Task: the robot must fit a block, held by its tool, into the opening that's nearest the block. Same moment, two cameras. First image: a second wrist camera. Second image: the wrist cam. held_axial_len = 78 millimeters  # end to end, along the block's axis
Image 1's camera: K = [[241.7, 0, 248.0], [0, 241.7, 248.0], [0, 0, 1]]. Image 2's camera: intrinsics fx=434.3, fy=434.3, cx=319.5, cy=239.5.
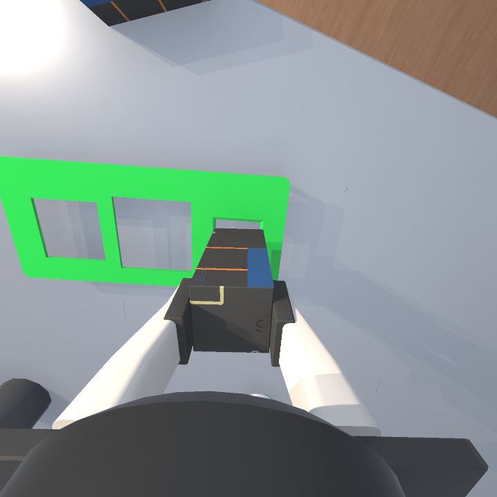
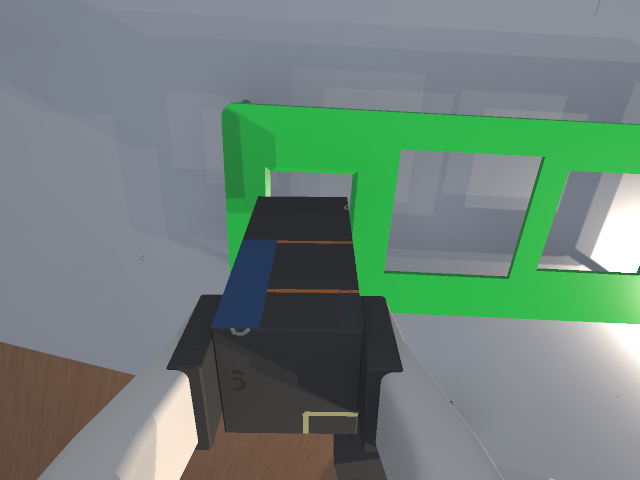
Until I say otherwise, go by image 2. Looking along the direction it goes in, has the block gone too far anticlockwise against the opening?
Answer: Yes

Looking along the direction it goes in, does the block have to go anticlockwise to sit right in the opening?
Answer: No

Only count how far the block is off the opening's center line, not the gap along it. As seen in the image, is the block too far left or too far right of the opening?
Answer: Too far left

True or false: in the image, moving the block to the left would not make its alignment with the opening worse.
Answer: False

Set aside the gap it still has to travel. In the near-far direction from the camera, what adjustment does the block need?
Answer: Move it nearer the camera.

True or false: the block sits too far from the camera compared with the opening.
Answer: True
